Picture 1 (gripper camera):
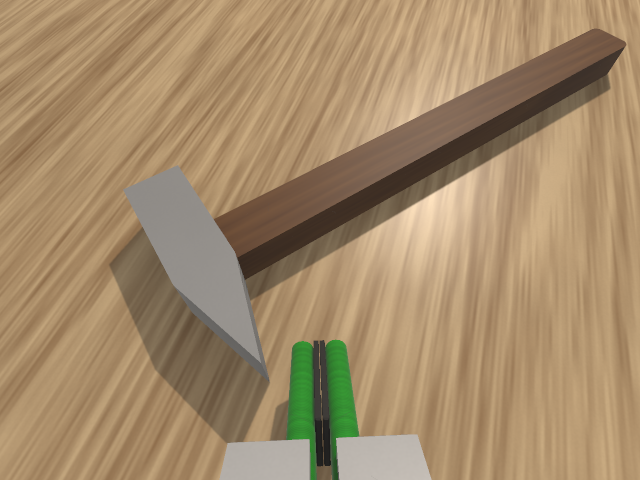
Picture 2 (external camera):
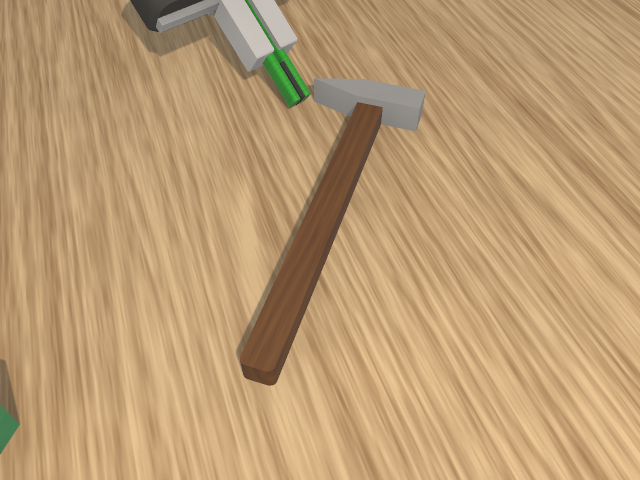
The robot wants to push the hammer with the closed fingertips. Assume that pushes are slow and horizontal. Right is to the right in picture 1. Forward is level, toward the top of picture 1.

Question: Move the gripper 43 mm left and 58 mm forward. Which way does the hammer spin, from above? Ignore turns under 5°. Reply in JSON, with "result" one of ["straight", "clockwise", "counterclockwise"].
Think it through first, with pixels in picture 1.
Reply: The push goes from (319, 360) to (209, 213).
In picture 1, it goes mostly up.
The center of mass is at (242, 232).
The push's line passes left of the center of mass.
Pushing up, left of the center of mass, turns it clockwise.
Answer: {"result": "clockwise"}

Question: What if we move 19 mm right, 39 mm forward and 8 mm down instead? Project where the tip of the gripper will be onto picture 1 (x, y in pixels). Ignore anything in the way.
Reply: (370, 264)
